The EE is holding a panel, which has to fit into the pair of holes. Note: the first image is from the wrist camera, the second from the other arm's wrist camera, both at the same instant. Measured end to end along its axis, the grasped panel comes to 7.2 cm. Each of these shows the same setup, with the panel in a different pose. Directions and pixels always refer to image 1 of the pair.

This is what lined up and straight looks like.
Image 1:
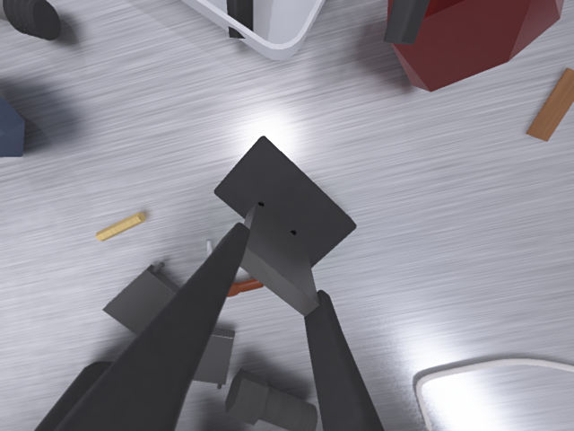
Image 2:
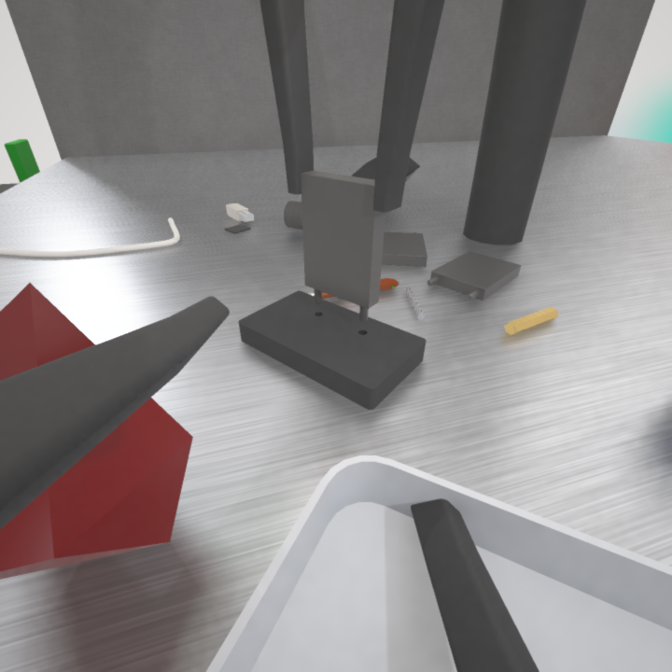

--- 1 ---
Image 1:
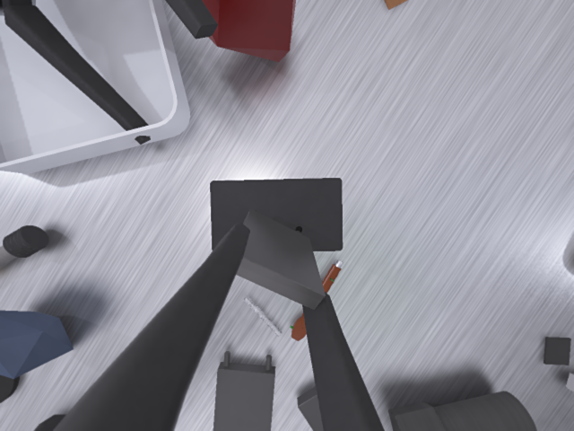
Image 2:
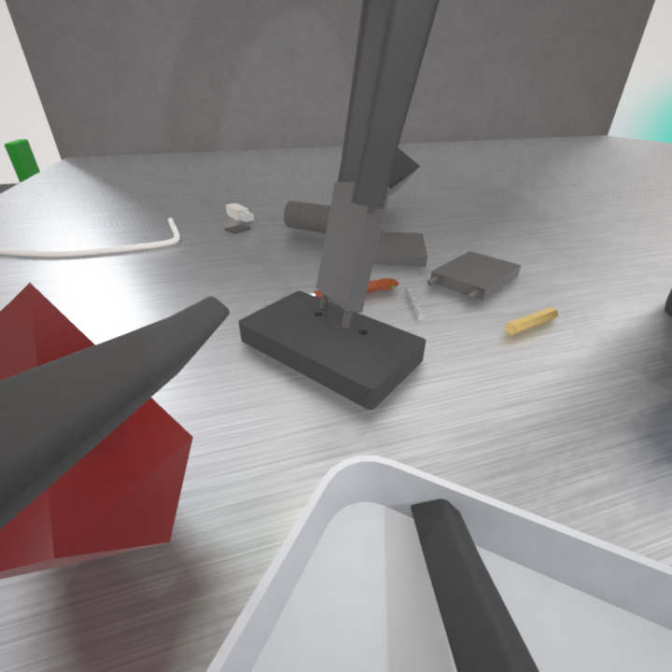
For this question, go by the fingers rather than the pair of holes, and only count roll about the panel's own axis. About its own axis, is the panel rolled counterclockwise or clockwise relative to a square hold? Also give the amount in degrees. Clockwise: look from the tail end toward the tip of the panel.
counterclockwise, 14 deg
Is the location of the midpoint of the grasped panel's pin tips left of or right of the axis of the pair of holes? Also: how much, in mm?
right, 1 mm
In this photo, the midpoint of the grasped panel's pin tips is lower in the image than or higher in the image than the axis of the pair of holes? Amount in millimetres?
higher, 5 mm
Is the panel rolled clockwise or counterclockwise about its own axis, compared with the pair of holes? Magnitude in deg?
clockwise, 30 deg

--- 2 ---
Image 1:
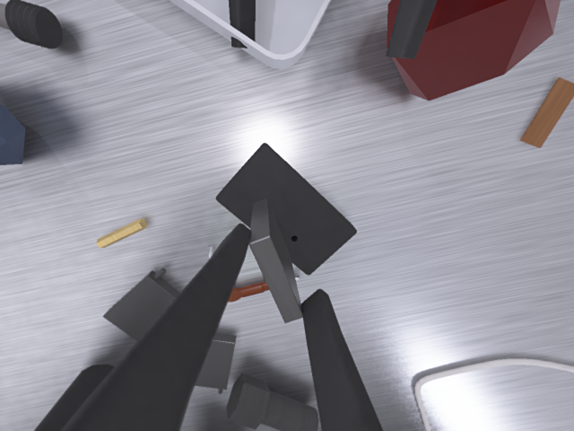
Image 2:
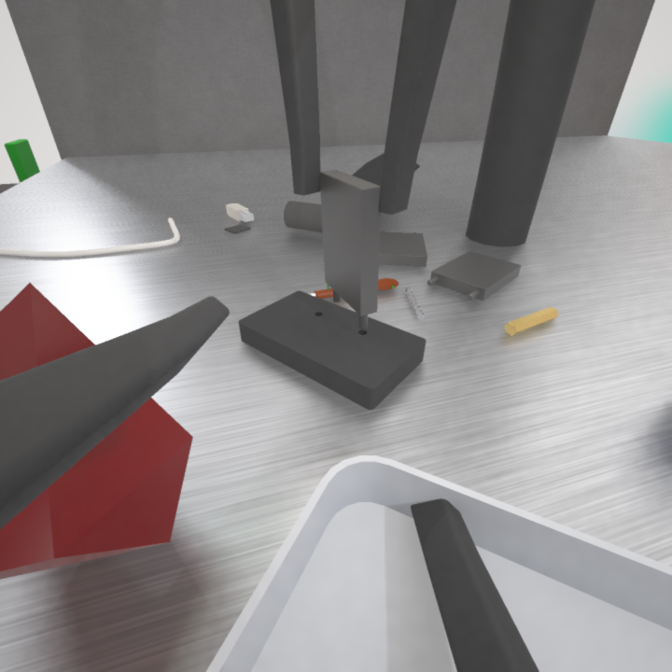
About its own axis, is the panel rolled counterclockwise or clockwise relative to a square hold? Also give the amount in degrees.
clockwise, 27 deg
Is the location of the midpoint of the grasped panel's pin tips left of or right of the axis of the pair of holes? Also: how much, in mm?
left, 5 mm
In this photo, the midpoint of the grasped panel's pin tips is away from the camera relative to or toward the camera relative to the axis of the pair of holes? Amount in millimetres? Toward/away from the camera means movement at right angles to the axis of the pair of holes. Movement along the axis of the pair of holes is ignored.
toward, 4 mm
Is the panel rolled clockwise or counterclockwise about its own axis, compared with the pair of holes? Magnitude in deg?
clockwise, 27 deg

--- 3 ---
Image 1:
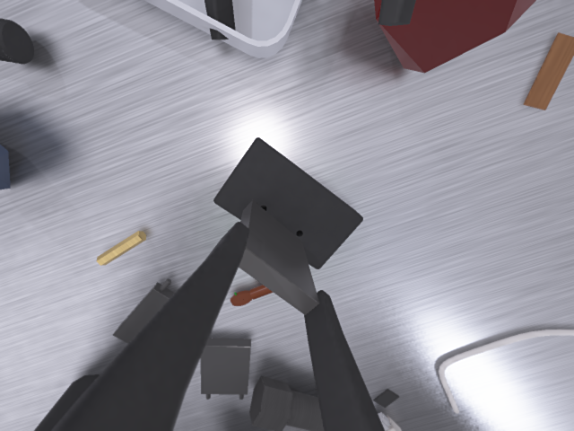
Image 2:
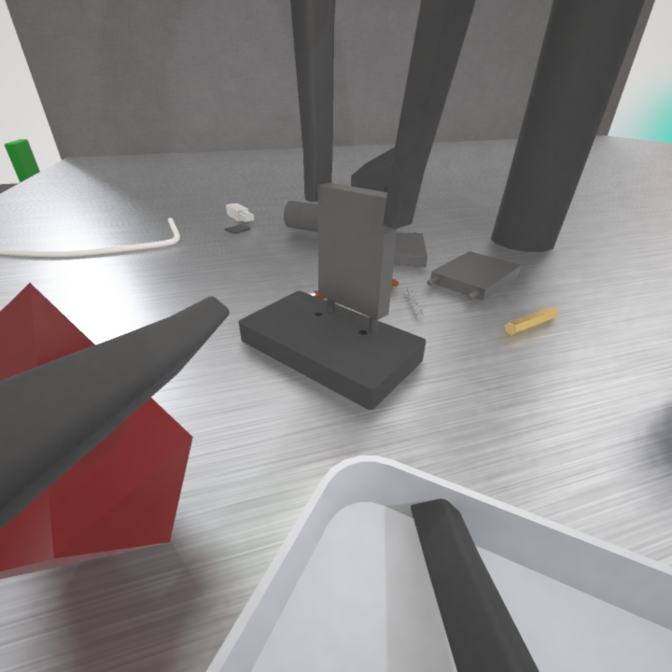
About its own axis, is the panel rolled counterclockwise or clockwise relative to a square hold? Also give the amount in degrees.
0 deg
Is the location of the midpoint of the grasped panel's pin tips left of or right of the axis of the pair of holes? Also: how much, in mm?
left, 6 mm
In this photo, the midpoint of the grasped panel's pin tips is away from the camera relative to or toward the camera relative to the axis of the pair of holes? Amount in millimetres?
toward, 3 mm
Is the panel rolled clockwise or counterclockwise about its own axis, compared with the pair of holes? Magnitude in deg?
clockwise, 6 deg

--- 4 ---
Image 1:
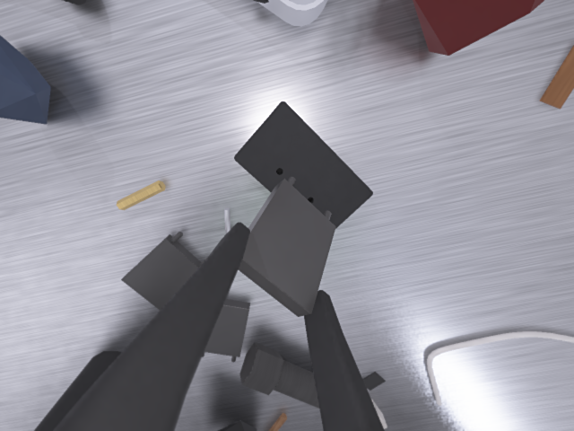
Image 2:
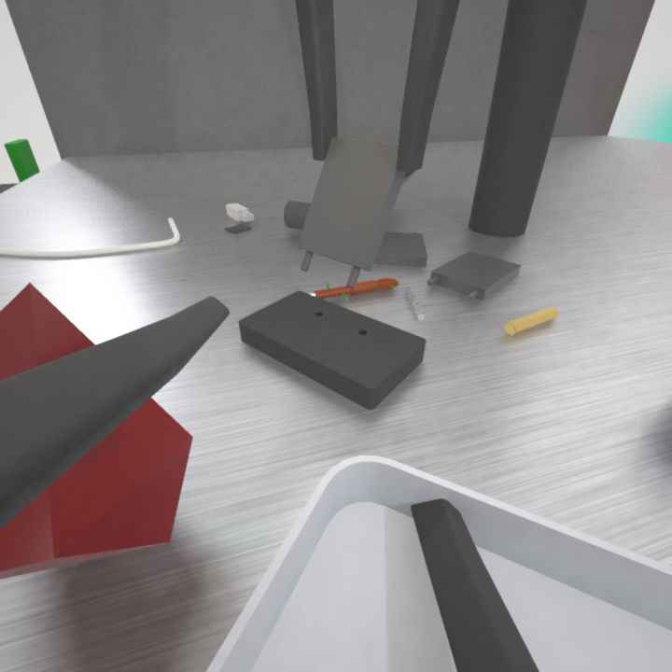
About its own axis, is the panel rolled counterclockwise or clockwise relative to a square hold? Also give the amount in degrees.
0 deg
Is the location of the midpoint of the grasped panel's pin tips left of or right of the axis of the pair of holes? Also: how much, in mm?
right, 8 mm
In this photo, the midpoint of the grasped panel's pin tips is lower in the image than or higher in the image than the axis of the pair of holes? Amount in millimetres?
0 mm
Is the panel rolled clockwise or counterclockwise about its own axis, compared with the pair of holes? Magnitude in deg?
0 deg
